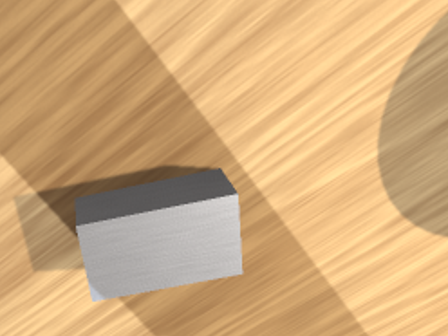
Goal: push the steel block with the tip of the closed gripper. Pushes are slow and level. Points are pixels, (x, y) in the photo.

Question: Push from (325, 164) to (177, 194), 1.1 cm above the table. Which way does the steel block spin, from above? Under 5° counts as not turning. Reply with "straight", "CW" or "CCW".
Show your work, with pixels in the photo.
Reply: In the photo, it goes mostly left.
The center of mass is at (156, 234).
The push's line passes above the center of mass.
Pushing left, above the center of mass, turns it counterclockwise.
Answer: CCW
